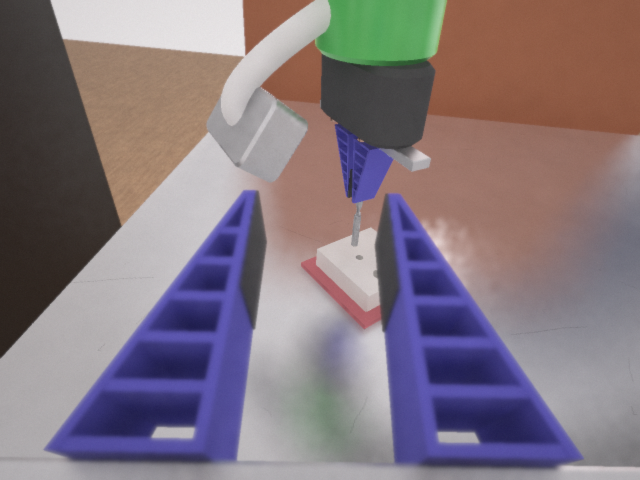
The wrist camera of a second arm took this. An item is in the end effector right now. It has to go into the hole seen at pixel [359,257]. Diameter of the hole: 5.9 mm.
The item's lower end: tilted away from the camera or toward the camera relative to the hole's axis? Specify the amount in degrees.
Toward, 5°
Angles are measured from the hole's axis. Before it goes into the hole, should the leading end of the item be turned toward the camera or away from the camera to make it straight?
away
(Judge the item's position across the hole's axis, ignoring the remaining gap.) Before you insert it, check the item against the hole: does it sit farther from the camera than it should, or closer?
Farther
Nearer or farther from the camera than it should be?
farther
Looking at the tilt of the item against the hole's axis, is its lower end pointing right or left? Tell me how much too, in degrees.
Right, 2°
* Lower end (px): [354, 245]
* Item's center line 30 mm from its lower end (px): [358, 210]
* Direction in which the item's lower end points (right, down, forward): [-0.05, 0.84, 0.54]
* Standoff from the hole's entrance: 6 mm
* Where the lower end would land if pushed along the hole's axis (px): [353, 251]
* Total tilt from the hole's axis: 5°
